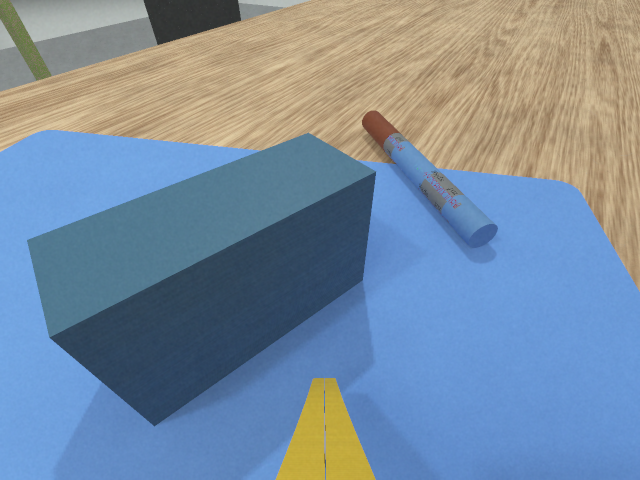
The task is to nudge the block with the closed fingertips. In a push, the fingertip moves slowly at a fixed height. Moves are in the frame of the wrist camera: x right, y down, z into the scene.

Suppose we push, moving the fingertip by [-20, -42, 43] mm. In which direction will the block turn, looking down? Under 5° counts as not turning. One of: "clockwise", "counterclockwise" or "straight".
counterclockwise

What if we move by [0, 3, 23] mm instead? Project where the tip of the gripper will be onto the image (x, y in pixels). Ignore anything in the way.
[323, 369]

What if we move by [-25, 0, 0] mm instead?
[242, 387]

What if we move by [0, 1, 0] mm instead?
[324, 391]

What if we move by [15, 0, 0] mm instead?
[374, 387]
